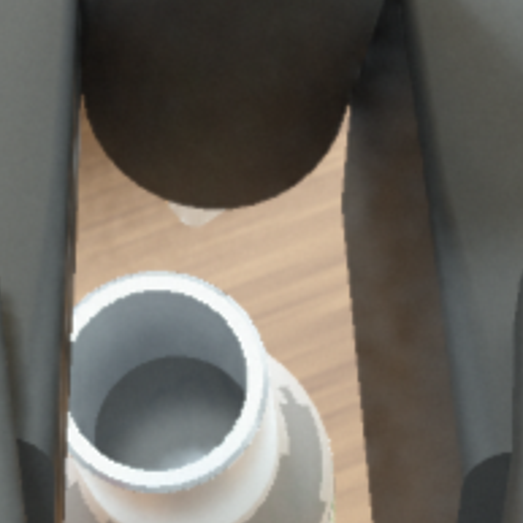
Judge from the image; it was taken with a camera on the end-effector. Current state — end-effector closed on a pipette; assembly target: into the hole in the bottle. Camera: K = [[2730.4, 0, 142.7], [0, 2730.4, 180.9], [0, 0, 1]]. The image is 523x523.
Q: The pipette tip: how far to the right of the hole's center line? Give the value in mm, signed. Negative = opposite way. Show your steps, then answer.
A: Tip at (194, 208), hole at (155, 379)
Gap along the axis ≈ 33.7 mm
Pushed straight in, it lands at (222, 338)
Its miss has a component of 66.6 px to the right
Scale that way ≈ 15.76 px/mm
Offset = 66.6 / 15.76 = 4.2 mm
=> 4.2
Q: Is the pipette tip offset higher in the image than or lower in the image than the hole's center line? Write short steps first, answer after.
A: Tip at (194, 208), hole at (155, 379)
Gap along the axis ≈ 33.7 mm
Pushed straight in, it lands at (222, 338)
Its miss has a component of 40.3 px toward the top of the picture
Scale that way ≈ 15.51 px/mm
Offset = 40.3 / 15.51 = 2.6 mm
=> higher
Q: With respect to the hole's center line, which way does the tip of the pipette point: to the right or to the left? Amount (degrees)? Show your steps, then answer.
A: Tip at (194, 208)
30 mm back along its center line: (223, 30)
If it were straight, that would be at (156, 27)
The difference has a component of 66.7 px to the right
At about 24.4 px/mm, that's 66.7 / 24.4 = 2.7 mm
Its back end leans asin(2.7 / 30) = 5° that way, so its tip points to the left
=> left, 5 degrees
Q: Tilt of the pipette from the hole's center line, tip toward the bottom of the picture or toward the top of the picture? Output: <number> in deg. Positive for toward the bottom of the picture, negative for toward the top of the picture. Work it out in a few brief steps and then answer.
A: Tip at (194, 208)
30 mm back along its center line: (223, 30)
If it were straight, that would be at (156, 27)
The difference has a component of 2.7 px toward the bottom of the picture
At about 23.26 px/mm, that's 2.7 / 23.26 = 0.1 mm
Its back end leans asin(0.1 / 30) = 0° that way
=> 0
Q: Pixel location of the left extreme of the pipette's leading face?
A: (175, 207)
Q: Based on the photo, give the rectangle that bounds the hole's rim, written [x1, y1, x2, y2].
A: [64, 289, 248, 471]
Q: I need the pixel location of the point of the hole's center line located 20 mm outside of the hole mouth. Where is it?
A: (132, 313)
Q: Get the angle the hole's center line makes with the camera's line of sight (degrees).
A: 11 degrees
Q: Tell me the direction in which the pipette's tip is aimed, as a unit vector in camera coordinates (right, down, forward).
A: [-0.02, 0.25, 0.97]
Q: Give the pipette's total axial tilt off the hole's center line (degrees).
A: 5 degrees
